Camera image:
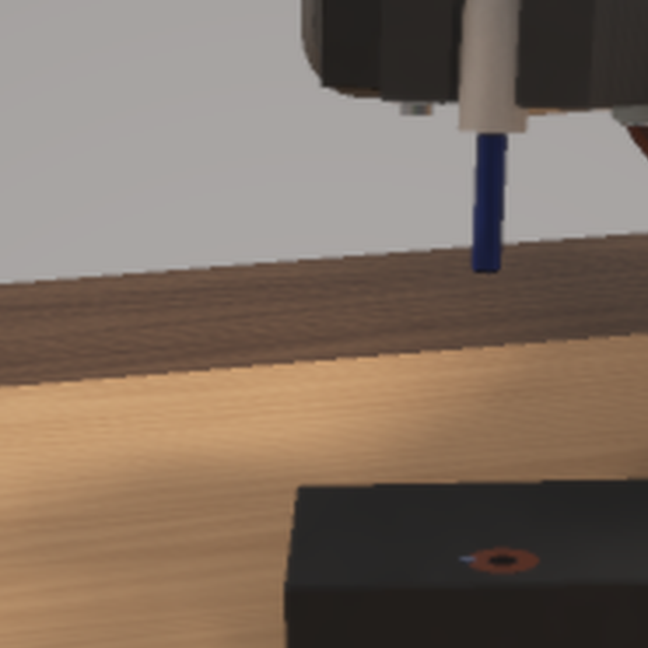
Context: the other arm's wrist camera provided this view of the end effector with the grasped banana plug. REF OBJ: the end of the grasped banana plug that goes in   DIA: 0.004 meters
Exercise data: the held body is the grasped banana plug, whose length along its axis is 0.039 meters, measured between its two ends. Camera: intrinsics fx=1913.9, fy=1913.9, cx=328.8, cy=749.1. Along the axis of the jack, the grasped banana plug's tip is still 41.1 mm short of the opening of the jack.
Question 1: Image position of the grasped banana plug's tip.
(485, 272)
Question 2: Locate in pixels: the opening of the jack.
(502, 560)
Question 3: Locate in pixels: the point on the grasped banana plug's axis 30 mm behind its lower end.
(497, 31)
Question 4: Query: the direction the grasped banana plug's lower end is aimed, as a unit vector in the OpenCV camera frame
[-0.02, 0.93, 0.37]
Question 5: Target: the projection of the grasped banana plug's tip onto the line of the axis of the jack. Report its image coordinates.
(505, 269)
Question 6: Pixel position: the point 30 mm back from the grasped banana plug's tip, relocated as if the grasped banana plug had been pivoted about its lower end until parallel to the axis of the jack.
(487, 32)
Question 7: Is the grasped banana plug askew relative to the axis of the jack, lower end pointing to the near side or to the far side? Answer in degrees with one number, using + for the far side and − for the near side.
-4
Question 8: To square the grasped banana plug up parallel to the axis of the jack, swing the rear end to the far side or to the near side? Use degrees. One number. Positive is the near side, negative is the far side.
4
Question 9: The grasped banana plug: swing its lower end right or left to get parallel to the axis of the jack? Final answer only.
Right
